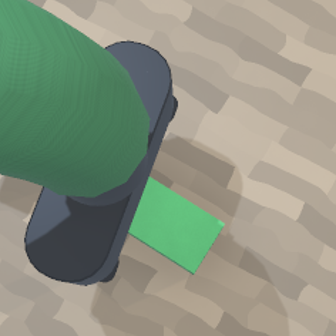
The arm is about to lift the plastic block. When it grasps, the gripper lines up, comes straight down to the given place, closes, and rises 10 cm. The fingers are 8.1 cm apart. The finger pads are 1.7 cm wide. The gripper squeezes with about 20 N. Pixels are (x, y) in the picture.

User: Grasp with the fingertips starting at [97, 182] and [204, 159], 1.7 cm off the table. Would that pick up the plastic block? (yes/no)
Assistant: no
